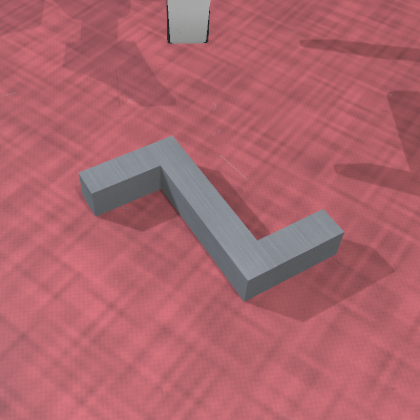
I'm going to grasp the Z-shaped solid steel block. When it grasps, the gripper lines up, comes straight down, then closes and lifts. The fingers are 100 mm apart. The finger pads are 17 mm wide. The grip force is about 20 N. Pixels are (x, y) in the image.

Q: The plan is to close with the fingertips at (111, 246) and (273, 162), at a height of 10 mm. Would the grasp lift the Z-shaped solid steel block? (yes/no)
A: yes
